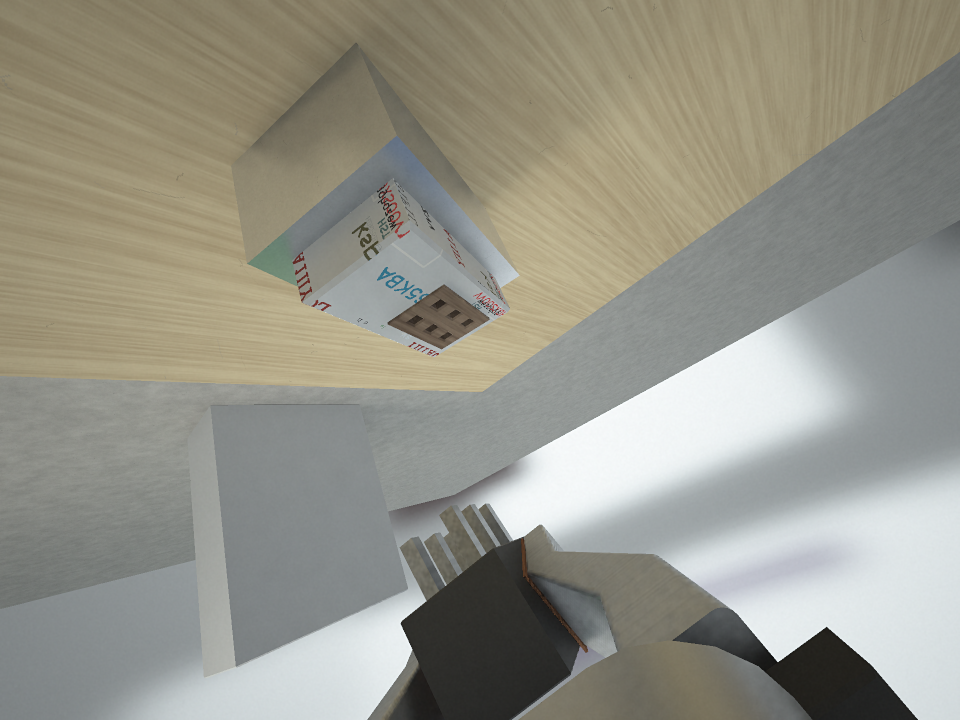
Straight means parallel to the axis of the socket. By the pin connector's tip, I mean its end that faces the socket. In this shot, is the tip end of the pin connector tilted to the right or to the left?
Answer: It's tilted to the left.
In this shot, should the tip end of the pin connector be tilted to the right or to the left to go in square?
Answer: It should be tilted to the right.
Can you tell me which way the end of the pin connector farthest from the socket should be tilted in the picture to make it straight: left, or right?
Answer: Left
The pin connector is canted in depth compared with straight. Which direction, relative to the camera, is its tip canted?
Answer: Away from the camera
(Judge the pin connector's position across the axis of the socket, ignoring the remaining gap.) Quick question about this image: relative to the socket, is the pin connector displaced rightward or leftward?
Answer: It's displaced leftward.
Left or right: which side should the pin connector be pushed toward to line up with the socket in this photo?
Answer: right
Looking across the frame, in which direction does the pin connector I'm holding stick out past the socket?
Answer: To the left.
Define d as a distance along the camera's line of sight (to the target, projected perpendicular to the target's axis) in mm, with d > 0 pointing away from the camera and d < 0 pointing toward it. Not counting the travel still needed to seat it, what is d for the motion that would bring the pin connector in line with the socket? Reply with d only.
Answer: 37.4
